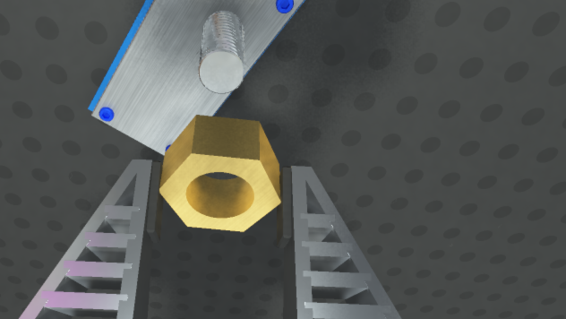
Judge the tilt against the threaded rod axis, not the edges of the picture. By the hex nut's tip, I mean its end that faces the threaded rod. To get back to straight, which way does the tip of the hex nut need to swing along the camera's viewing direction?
Away from the camera

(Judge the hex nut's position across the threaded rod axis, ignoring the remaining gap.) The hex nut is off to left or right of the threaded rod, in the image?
Right

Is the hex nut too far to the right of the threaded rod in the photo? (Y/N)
Y

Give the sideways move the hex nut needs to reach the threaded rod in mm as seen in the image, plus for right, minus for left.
-1 mm
